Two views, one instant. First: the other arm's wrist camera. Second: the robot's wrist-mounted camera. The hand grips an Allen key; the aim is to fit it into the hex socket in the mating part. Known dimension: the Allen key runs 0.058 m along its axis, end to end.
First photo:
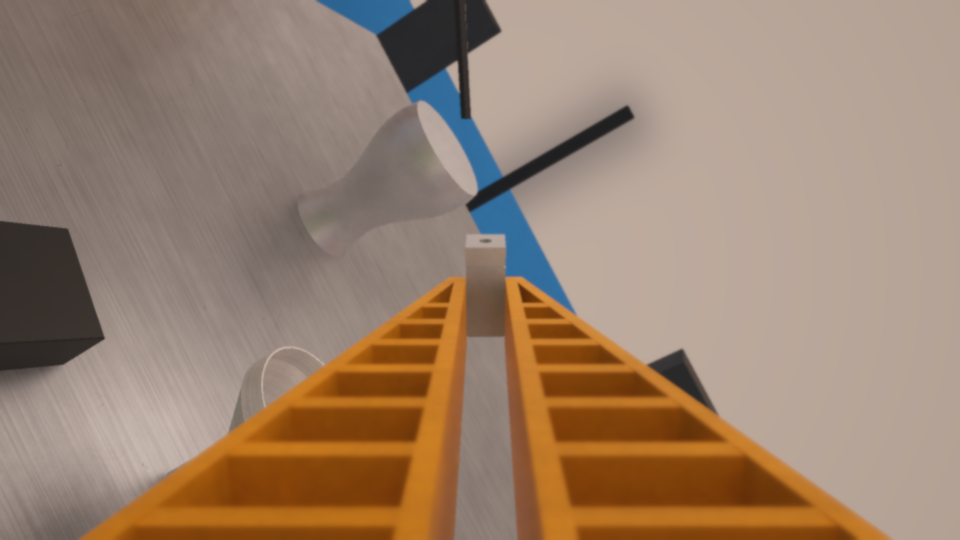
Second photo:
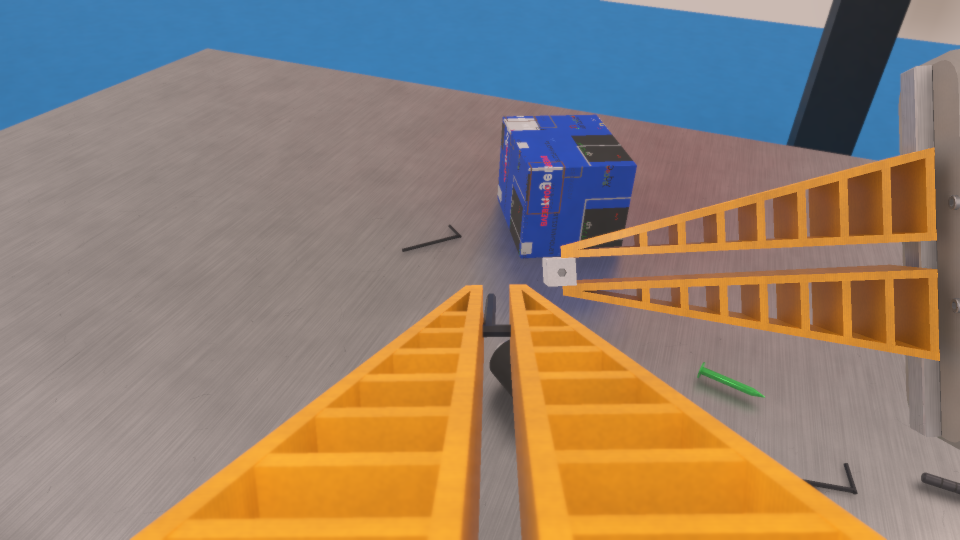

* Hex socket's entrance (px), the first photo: (485, 240)
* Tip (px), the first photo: (466, 118)
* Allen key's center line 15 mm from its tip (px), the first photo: (462, 59)
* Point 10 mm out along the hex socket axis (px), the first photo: (485, 201)
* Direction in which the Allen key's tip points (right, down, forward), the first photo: [0.05, 0.94, 0.34]
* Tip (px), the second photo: (491, 297)
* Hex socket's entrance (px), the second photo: (562, 272)
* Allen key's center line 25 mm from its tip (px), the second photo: (490, 309)
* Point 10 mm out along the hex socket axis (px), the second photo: (565, 274)
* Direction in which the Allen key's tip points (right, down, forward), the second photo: [0.02, -0.09, 1.00]
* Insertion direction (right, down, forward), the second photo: [0.01, -0.04, 1.00]
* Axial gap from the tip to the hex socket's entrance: 25.9 mm
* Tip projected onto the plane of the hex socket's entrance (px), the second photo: (491, 290)
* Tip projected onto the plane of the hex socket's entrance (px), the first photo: (467, 212)

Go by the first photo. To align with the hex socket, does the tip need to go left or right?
Right

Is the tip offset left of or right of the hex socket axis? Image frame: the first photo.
Left

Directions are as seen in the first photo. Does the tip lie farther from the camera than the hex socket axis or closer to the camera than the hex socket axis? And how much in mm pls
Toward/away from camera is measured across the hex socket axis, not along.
25.4 mm farther

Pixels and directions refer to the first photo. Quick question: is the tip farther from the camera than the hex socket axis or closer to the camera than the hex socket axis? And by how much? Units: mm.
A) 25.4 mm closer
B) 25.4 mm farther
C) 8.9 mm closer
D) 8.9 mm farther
B

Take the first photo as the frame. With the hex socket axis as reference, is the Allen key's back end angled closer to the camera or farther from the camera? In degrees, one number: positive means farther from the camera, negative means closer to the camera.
1

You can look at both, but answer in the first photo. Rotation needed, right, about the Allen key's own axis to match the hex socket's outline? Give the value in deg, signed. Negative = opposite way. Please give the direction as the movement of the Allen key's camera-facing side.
2

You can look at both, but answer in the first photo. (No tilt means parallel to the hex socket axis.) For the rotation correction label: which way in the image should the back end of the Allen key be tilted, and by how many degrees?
Right, 3°

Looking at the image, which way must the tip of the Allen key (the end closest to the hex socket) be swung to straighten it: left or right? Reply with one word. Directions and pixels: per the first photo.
left

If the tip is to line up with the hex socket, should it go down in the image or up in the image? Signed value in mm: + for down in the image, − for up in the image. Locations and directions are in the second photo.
-6.5

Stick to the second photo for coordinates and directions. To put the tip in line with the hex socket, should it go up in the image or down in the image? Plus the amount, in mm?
6.5 mm up

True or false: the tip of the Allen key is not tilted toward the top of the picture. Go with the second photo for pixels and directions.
False
